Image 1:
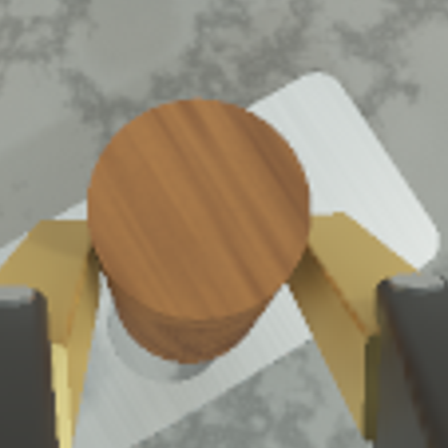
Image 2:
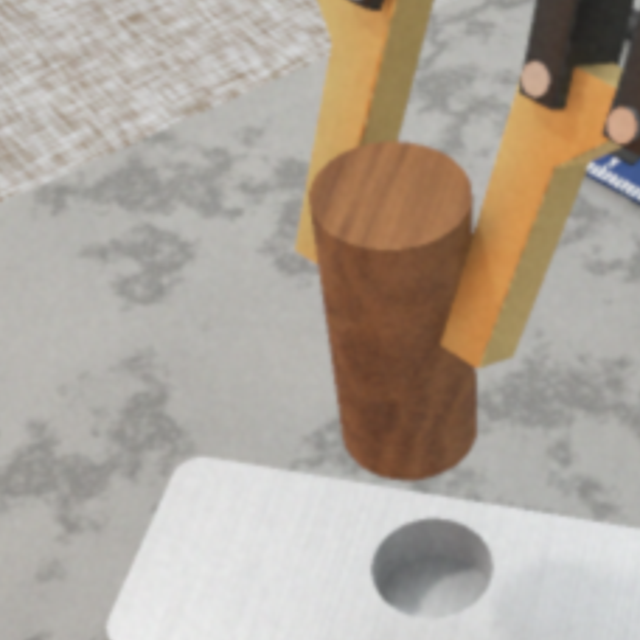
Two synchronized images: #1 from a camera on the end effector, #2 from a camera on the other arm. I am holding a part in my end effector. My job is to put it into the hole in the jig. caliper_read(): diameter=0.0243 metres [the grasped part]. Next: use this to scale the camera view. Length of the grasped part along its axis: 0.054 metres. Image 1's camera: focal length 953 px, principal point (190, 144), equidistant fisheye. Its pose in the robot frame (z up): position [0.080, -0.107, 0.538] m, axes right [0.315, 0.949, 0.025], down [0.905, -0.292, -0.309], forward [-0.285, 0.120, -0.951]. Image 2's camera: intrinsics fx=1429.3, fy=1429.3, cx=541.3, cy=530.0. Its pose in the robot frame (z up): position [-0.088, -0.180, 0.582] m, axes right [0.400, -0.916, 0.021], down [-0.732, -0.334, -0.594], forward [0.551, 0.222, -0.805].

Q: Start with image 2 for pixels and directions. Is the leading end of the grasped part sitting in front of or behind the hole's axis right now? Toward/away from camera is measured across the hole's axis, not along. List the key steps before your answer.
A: Bottom at (409, 428), hole at (432, 567)
Gap along the axis ≈ 40.6 mm
Pushed straight in, it lands at (420, 559)
Its miss has a component of 9.0 px away from the viewer
Scale that way ≈ 4.05 px/mm
Offset = 9.0 / 4.05 = 2.2 mm
Final answer: Behind
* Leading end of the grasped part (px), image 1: (188, 288)
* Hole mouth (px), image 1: (168, 321)
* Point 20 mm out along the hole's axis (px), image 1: (168, 307)
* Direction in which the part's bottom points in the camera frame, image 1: [-0.03, 0.31, 0.95]
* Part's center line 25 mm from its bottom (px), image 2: (401, 329)
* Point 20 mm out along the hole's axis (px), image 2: (428, 506)
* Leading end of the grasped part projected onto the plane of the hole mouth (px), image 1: (183, 321)
